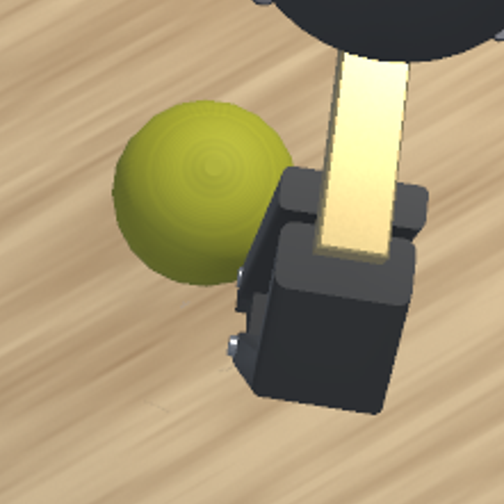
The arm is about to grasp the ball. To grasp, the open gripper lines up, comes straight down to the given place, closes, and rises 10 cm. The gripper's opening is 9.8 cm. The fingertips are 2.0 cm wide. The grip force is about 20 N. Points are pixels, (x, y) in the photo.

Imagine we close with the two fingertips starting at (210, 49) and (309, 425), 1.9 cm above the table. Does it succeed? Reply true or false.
true
